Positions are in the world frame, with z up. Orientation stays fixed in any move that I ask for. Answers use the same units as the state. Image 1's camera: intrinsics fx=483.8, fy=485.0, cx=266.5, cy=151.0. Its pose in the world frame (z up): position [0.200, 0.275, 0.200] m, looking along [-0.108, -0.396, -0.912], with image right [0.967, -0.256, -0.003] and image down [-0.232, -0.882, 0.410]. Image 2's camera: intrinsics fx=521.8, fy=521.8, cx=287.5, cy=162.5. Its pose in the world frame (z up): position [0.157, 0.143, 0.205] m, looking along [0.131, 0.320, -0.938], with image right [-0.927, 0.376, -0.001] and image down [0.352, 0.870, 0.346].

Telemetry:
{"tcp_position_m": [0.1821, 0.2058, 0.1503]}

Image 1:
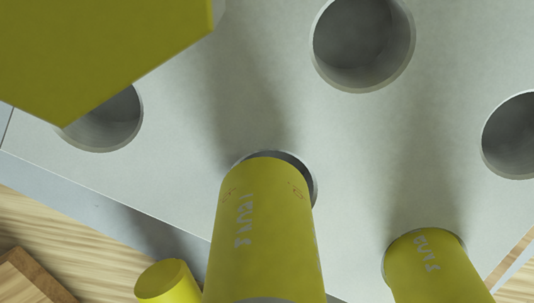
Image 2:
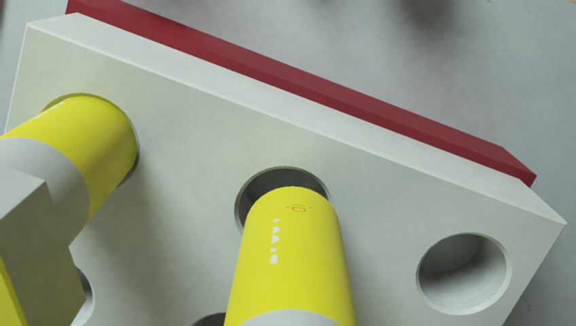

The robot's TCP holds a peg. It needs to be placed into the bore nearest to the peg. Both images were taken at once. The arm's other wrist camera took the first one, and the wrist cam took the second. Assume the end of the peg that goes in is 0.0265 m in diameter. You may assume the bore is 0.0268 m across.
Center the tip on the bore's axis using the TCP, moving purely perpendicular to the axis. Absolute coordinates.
[0.1835, 0.2031, 0.1503]
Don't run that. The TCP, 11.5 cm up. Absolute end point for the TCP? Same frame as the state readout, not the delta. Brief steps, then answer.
Now at [0.1821, 0.2058, 0.1503]
Move by [0.0000, 0.0000, 0.1150]
x: 0.1821 + 0.0000 = 0.1821
y: 0.2058 + 0.0000 = 0.2058
z: 0.1503 + 0.1150 = 0.2653
So: [0.1821, 0.2058, 0.2653]
